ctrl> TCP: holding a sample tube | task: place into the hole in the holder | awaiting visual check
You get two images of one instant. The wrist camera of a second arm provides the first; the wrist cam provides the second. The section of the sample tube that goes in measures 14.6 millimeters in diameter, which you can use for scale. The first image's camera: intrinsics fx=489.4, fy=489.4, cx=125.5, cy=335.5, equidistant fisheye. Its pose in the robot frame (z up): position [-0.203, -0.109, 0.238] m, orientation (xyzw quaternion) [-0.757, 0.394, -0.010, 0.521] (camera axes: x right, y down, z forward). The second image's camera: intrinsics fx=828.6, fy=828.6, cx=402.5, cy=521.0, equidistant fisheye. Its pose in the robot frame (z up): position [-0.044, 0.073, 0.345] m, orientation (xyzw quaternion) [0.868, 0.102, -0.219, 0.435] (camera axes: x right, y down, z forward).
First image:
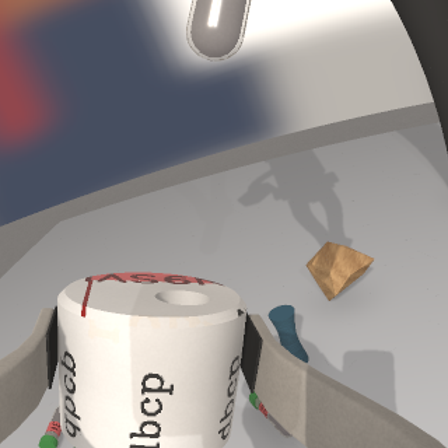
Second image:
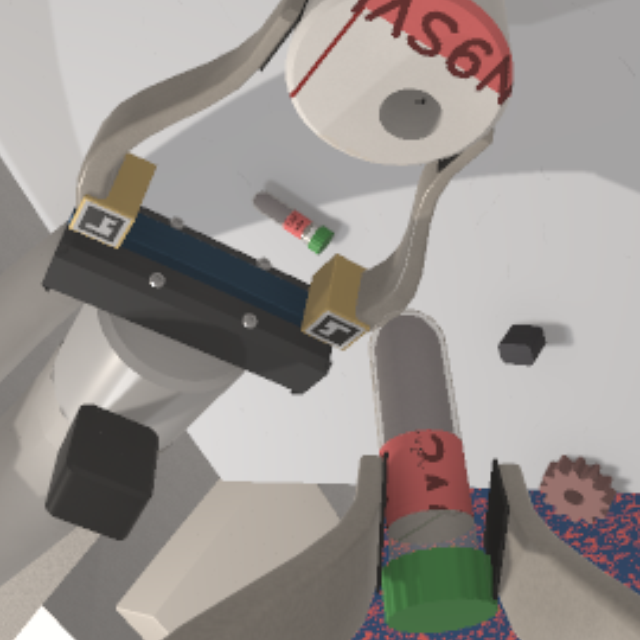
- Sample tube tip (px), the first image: (209, 58)
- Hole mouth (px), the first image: (182, 297)
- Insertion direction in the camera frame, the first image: [-0.03, 0.94, 0.34]
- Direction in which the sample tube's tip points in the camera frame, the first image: [-0.20, 0.93, 0.32]
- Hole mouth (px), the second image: (410, 115)
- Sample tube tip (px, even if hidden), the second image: (403, 317)
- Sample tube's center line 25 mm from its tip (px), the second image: (418, 430)
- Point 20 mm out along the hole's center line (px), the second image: (407, 163)
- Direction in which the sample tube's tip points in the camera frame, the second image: [-0.10, -0.91, 0.40]
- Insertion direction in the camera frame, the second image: [0.04, -0.88, 0.48]
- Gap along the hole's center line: 63 mm
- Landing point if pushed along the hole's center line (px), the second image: (413, 131)
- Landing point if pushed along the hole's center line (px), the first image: (197, 301)
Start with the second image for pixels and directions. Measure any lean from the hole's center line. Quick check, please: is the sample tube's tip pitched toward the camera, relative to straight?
Yes
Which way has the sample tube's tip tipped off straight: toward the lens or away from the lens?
Toward the lens, by 5.0°.
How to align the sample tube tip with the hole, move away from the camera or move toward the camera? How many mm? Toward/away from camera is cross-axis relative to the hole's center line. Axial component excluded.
5 mm toward
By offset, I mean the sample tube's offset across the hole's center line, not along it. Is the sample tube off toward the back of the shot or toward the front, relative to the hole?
Toward the back
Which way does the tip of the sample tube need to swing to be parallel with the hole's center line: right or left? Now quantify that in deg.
8.3° right
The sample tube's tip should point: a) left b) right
b
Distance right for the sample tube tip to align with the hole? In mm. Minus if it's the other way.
-1
